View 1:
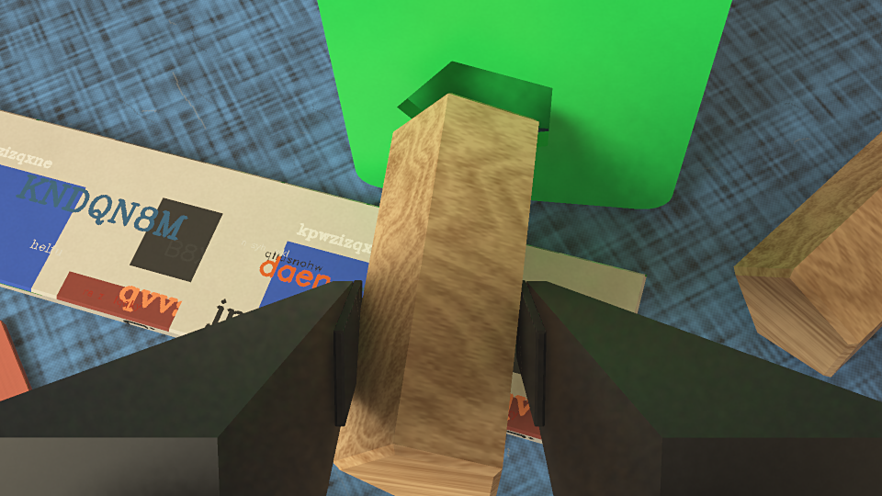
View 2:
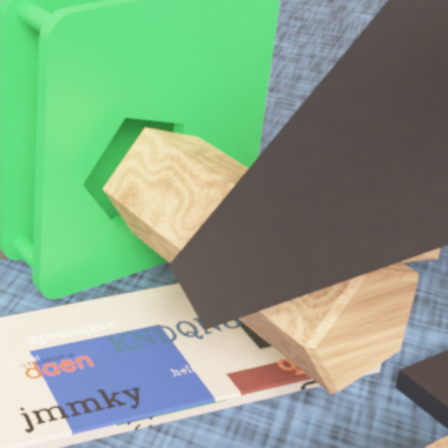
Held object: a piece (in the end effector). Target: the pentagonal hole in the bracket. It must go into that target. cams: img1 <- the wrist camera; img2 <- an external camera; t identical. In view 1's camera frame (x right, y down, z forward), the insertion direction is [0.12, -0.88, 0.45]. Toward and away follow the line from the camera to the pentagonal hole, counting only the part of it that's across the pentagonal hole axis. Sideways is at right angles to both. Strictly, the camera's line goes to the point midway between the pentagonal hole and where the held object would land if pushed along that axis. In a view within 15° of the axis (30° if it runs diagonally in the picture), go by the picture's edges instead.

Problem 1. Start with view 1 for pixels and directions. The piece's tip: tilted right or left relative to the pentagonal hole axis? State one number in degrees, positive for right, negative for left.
0.6

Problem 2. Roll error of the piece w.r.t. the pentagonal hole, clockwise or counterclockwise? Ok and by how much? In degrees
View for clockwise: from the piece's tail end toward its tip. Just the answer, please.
Clockwise, 3.2 degrees

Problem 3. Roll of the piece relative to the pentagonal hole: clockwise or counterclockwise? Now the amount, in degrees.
Clockwise, 3.2 degrees

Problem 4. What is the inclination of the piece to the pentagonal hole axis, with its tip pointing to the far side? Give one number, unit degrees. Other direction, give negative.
0.7

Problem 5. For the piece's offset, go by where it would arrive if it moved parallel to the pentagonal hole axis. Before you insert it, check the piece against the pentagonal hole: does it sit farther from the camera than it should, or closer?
Closer

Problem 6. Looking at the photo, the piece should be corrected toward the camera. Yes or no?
No

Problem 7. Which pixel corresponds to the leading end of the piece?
[471, 136]

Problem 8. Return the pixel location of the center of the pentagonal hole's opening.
[480, 113]

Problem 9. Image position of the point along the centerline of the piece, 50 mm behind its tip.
[437, 378]

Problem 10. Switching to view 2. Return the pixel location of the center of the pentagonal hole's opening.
[138, 169]

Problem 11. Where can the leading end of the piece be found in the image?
[151, 175]

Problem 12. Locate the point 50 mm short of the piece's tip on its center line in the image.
[298, 280]

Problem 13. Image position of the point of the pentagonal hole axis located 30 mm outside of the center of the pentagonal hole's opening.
[216, 226]

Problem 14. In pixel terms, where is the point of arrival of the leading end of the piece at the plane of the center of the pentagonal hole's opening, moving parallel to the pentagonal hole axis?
[135, 164]

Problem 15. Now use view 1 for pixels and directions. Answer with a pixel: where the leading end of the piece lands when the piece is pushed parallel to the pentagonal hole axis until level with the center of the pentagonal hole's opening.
[475, 107]

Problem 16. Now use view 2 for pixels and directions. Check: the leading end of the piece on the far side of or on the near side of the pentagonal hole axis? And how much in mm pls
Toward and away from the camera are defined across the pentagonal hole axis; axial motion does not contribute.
Near side, 2.0 mm

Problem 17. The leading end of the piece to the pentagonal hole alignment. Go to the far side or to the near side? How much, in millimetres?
Far side, 2.0 mm

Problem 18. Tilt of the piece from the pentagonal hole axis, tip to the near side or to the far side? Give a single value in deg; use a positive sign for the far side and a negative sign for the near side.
0.9
